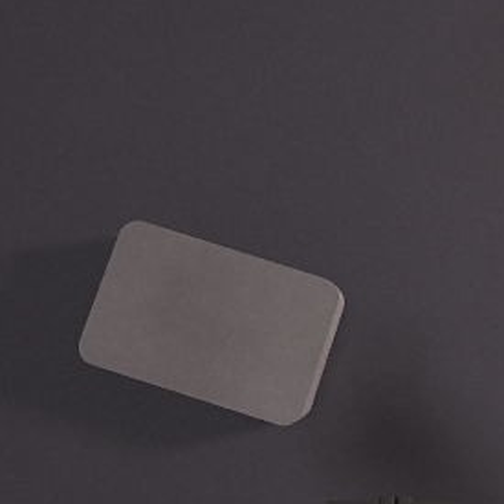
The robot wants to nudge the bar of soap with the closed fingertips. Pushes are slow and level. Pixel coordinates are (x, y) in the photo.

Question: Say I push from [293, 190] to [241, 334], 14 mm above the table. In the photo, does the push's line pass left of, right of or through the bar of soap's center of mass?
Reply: Right of it

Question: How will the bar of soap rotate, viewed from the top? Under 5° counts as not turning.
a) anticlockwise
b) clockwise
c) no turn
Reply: b
